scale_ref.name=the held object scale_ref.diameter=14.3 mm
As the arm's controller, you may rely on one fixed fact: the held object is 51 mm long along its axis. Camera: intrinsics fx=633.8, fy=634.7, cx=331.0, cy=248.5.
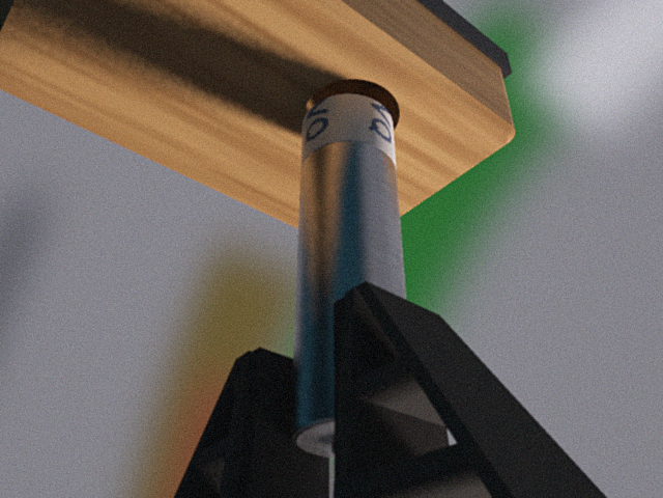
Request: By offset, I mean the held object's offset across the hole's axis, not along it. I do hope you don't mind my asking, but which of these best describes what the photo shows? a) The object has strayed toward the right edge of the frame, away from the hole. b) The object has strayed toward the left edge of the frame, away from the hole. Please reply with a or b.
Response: b

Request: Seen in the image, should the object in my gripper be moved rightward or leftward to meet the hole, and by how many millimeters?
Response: Rightward, 1 mm

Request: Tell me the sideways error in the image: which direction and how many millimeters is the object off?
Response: Left, 1 mm
